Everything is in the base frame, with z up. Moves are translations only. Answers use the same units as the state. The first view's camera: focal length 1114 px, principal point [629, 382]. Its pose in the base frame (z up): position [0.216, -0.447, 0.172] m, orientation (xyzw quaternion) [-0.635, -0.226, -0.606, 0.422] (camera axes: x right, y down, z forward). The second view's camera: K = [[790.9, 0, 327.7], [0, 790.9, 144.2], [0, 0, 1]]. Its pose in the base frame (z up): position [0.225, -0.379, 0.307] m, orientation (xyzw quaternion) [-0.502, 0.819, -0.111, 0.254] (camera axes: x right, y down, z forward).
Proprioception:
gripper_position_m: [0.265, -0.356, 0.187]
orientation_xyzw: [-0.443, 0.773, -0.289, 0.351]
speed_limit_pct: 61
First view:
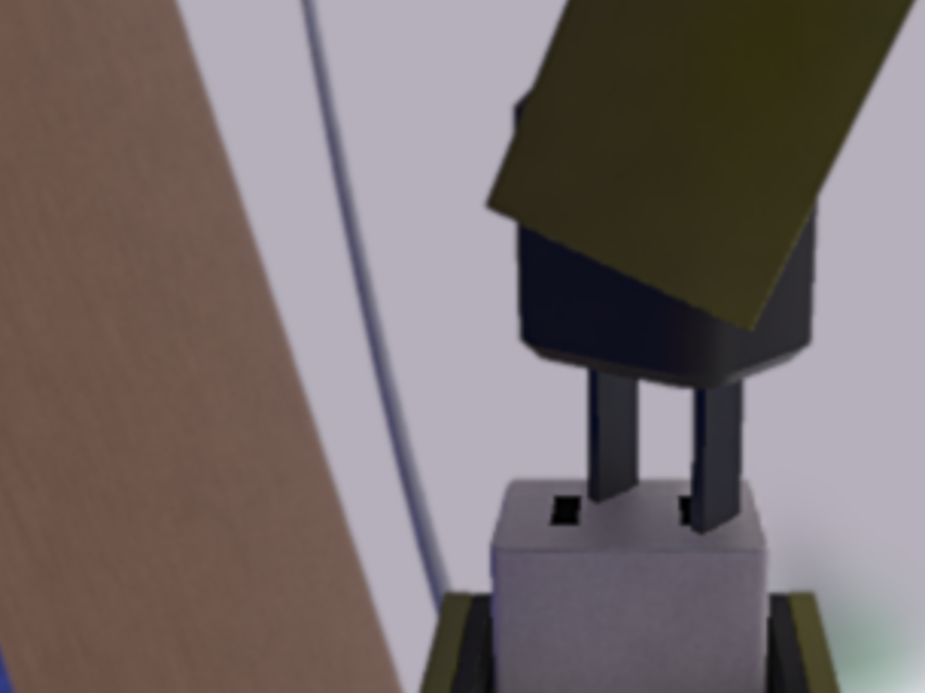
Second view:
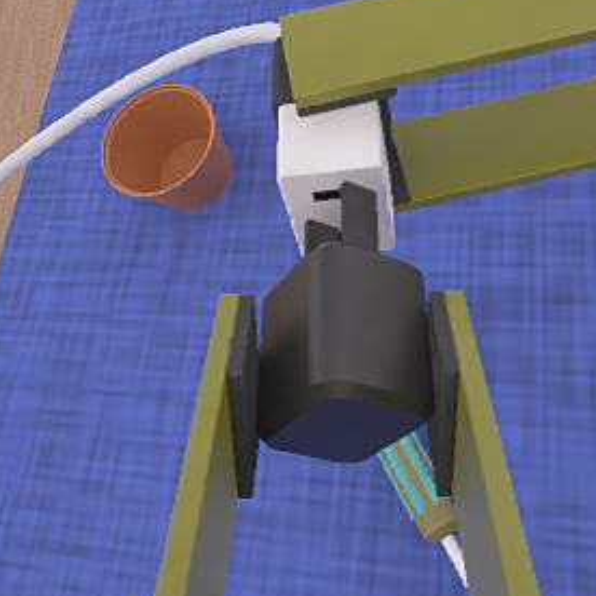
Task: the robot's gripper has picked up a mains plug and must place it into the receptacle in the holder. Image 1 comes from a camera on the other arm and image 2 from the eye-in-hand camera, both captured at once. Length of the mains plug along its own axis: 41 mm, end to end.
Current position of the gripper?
[0.265, -0.356, 0.187]
